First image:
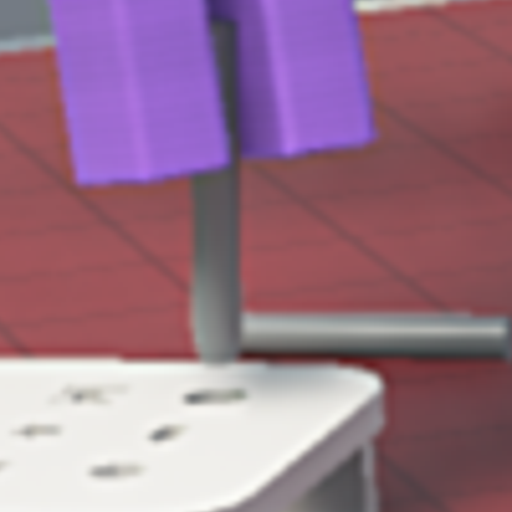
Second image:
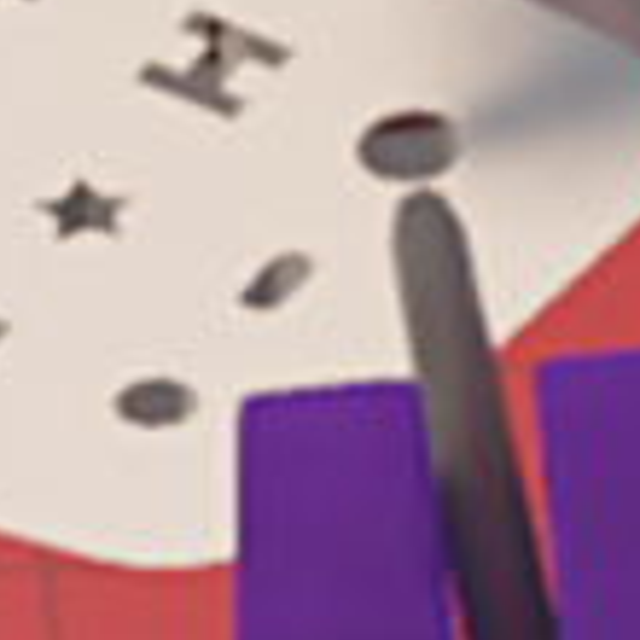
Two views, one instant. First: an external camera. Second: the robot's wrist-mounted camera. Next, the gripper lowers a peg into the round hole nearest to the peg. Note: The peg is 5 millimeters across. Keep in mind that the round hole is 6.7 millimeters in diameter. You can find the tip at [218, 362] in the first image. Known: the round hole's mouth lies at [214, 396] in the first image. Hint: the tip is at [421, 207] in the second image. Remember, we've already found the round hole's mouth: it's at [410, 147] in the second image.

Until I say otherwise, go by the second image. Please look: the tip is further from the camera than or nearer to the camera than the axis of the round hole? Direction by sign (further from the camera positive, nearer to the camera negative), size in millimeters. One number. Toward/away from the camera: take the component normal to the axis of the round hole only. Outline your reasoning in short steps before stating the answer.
The second image: tip at [421, 207], round hole at [410, 147]
The first image: tip at [218, 362], round hole at [214, 396]
Let g be the gap along the axis, d the offset away from the second image's camera, and s the offset to the right in the second image
s ≈ 0.2 mm
In the second image it looks 3.6 mm out along the axis: 0.74 g + 0.67 d = 3.6
In the first image it looks 3.4 mm out along the axis: 0.97 g - 0.23 d + 0.08 s = 3.4
Solving: g = 3.8 mm, d = 1.2 mm
=> 1.2

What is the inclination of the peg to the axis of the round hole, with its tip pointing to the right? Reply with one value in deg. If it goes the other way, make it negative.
-4

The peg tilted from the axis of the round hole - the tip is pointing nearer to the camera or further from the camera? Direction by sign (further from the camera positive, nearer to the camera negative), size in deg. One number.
2
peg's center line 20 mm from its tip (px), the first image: [214, 165]
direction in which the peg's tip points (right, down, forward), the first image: [0.03, 0.97, 0.24]
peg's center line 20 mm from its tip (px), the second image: [477, 476]
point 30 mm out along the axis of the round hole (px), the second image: [462, 573]
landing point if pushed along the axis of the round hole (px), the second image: [415, 159]
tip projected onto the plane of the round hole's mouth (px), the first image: [220, 398]
